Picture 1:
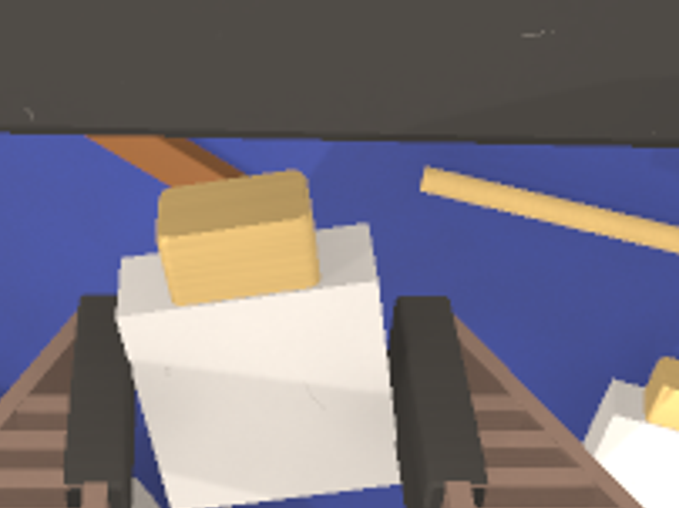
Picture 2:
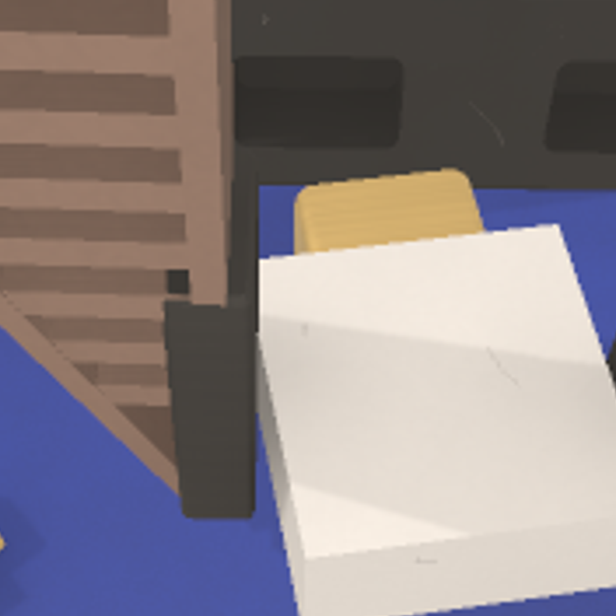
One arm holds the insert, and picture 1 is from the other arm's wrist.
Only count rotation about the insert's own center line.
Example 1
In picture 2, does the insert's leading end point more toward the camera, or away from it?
away
